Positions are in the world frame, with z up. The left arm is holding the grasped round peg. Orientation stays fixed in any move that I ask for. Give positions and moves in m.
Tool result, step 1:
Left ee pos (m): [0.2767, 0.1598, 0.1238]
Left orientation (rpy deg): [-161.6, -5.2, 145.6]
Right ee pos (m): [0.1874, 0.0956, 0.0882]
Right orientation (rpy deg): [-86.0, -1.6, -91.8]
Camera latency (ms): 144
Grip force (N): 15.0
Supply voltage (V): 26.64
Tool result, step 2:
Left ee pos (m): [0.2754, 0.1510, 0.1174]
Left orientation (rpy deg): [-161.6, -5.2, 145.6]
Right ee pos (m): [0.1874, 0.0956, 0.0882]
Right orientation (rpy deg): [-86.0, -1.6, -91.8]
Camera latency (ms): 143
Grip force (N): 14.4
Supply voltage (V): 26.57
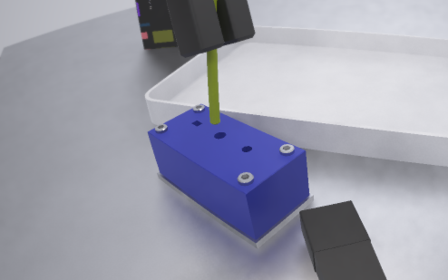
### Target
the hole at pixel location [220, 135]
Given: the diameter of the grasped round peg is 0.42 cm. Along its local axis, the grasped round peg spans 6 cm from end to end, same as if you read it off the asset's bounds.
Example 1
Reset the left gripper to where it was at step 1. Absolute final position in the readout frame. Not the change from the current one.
[0.2767, 0.1598, 0.1238]
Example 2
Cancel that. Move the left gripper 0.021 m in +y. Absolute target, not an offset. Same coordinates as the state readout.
[0.2754, 0.1720, 0.1174]
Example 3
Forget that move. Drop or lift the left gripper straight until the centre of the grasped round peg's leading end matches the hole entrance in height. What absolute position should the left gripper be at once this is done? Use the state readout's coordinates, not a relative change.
[0.2754, 0.1510, 0.1030]
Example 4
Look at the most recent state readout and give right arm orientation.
[-86.0, -1.6, -91.8]
